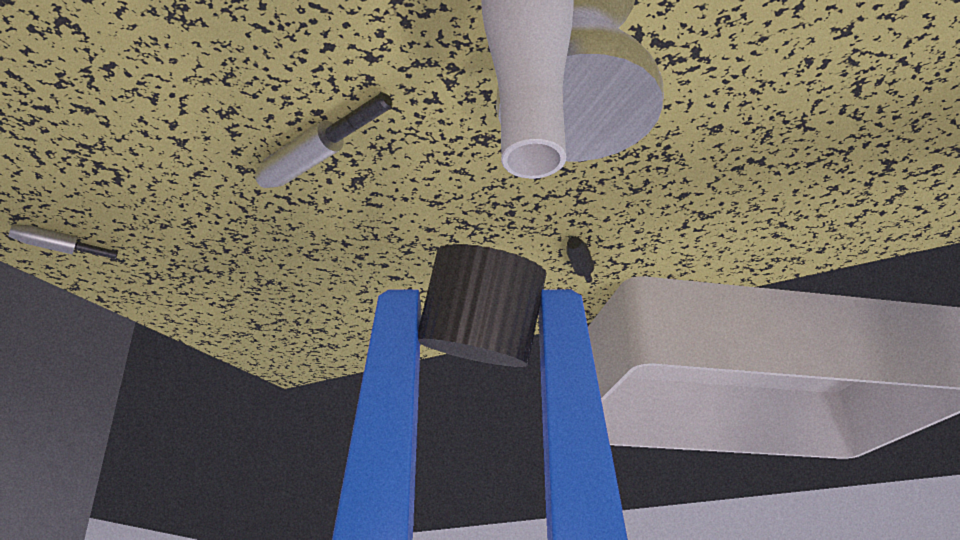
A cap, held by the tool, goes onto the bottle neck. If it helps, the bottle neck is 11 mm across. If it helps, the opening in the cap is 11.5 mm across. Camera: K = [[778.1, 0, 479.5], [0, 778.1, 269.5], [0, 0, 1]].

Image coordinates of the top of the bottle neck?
[533, 160]
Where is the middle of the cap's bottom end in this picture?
[491, 262]
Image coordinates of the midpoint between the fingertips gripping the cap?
[479, 298]
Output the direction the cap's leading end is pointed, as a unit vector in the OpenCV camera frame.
[0.21, -0.95, 0.23]
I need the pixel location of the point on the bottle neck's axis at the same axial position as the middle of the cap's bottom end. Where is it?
[539, 289]
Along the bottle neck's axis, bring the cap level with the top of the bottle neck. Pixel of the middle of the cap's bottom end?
[490, 128]
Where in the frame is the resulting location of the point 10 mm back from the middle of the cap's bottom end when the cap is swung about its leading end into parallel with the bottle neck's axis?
[492, 325]
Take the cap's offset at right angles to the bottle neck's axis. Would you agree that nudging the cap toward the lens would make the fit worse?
Yes
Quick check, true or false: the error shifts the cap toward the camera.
True
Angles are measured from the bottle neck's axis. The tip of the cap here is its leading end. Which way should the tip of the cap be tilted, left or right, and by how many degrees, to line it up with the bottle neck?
Left, 13 degrees
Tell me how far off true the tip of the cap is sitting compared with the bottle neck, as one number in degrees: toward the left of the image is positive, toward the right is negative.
-13°
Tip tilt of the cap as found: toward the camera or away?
As found, the tip is tilted 15° toward the camera.
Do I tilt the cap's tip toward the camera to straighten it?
No.
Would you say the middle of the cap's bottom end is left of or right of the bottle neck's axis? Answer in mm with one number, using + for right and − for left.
-7.0
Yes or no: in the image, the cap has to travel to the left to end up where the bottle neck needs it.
No
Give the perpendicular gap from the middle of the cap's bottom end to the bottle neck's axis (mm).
11.3 mm
